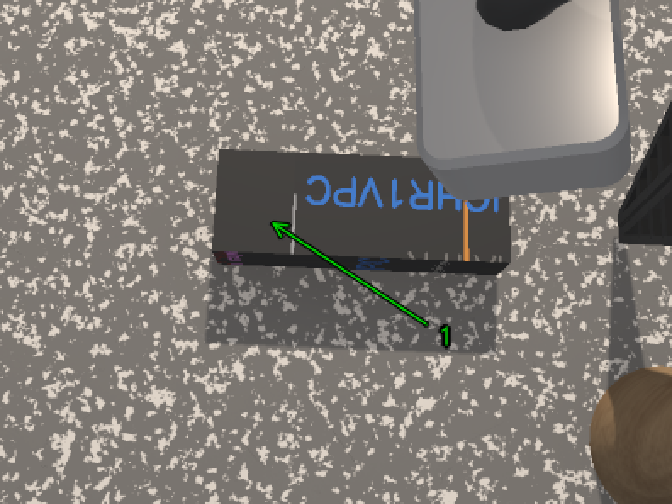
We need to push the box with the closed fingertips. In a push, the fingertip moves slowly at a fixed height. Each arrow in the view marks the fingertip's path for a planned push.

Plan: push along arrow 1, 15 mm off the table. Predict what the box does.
It slides, and turns clockwise by about 15° (seen from above).
